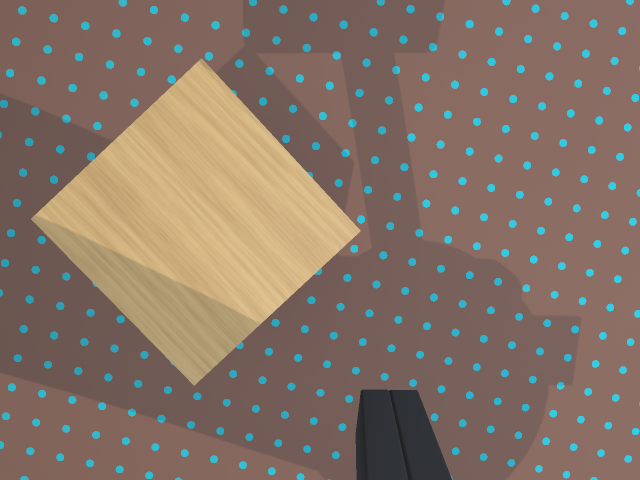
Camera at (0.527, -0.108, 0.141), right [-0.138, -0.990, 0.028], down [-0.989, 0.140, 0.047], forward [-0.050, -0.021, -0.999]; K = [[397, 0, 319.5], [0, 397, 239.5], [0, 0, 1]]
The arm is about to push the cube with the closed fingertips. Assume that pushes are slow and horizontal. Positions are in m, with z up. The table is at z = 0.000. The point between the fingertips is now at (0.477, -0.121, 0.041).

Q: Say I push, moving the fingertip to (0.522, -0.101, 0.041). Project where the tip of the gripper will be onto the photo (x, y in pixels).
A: (282, 247)

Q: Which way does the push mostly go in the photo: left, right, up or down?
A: up

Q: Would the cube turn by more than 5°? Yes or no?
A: Yes

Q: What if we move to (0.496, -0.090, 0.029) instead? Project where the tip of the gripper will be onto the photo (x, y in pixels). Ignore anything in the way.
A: (262, 338)

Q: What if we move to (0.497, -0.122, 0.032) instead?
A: (372, 324)

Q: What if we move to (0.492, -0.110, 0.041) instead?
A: (335, 358)

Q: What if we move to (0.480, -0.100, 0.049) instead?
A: (300, 425)
